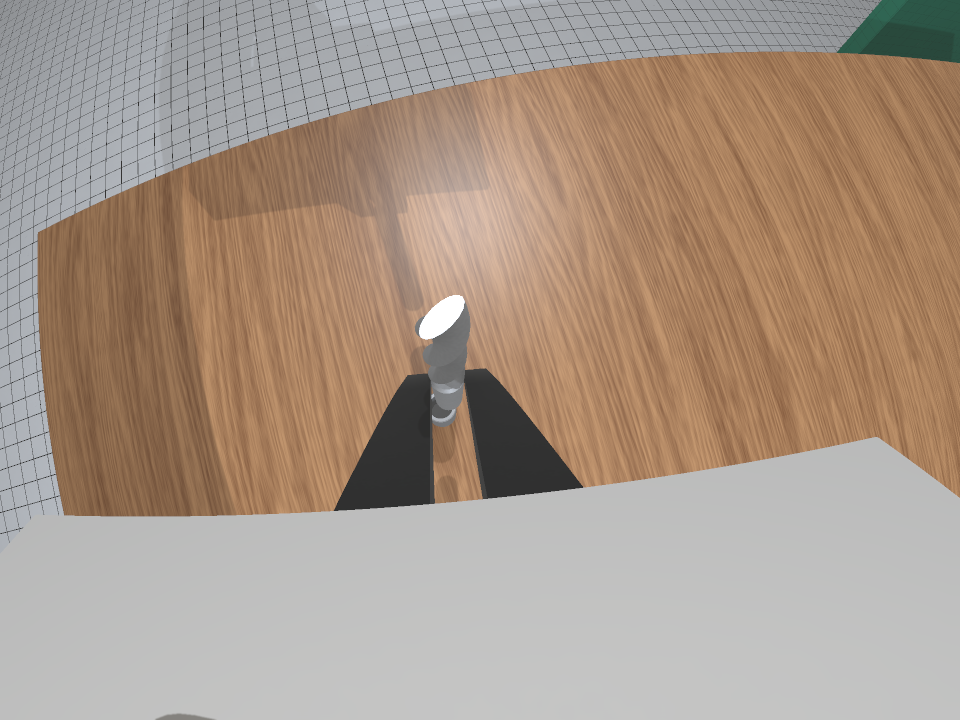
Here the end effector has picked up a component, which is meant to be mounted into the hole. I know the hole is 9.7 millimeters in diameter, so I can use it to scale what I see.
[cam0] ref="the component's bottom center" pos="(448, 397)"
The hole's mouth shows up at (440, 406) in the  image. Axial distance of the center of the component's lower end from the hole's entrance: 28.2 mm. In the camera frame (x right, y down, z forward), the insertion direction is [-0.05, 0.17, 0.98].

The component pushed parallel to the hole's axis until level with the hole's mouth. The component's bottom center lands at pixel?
(449, 405)

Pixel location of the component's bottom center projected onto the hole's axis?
(438, 398)

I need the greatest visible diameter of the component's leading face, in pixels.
21 px

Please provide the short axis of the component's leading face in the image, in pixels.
21 px

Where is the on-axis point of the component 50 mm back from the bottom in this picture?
(446, 374)

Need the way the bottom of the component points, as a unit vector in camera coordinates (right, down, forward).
[-0.05, 0.17, 0.98]

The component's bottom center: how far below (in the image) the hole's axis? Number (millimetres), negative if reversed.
-1

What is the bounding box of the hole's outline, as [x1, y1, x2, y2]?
[428, 394, 452, 418]
